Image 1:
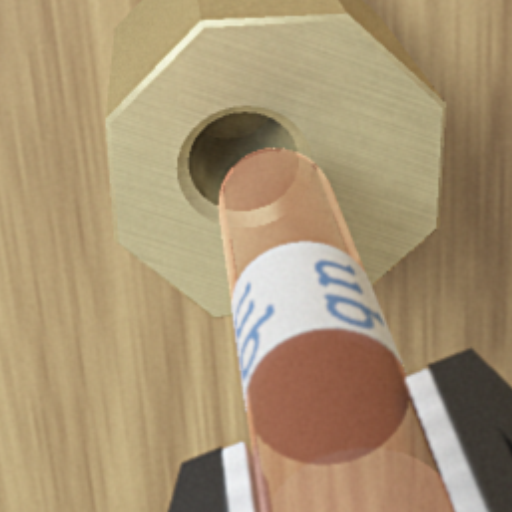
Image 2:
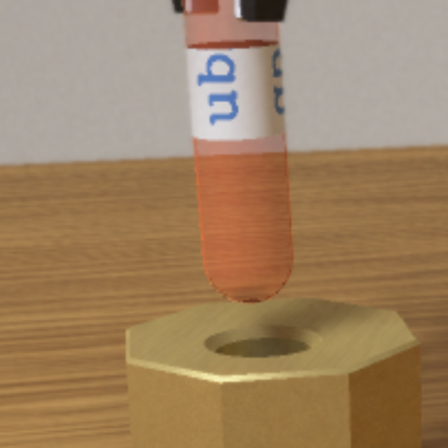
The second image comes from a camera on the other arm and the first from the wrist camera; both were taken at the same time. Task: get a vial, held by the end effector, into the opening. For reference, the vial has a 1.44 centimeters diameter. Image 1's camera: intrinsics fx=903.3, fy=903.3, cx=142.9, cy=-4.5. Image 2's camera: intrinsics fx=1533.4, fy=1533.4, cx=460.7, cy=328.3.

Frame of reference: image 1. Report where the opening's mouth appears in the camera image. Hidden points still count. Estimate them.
[244, 168]
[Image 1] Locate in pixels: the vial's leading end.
[269, 179]
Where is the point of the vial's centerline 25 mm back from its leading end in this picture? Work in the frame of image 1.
[298, 290]
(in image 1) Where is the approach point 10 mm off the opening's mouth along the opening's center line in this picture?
[252, 205]
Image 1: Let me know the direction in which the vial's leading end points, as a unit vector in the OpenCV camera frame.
[0.01, -0.27, 0.96]
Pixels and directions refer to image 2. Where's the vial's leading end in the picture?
[251, 301]
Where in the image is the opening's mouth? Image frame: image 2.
[263, 340]
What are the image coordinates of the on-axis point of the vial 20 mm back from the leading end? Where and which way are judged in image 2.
[242, 179]
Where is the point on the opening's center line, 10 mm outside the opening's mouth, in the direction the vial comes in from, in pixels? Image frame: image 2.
[260, 280]
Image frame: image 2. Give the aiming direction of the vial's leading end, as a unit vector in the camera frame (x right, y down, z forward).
[0.03, 0.96, 0.27]
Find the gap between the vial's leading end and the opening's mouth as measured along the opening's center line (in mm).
6.0 mm
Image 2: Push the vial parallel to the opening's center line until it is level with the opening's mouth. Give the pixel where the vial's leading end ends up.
[253, 337]
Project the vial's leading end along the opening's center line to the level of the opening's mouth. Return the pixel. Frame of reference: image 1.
[263, 158]
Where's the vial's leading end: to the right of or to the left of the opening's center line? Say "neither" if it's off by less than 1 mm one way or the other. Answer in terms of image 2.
Left
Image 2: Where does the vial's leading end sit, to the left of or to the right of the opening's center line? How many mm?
Left, 1.6 mm
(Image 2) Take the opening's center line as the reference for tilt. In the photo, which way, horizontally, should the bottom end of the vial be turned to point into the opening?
Left
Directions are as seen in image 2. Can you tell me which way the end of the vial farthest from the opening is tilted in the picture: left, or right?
Left
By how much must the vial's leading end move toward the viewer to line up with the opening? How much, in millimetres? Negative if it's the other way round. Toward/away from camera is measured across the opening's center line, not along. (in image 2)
+2.6
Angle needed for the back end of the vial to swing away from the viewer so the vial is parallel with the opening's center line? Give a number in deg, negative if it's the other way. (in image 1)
+2
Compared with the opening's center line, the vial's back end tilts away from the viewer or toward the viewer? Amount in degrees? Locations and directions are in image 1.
Toward, 2°
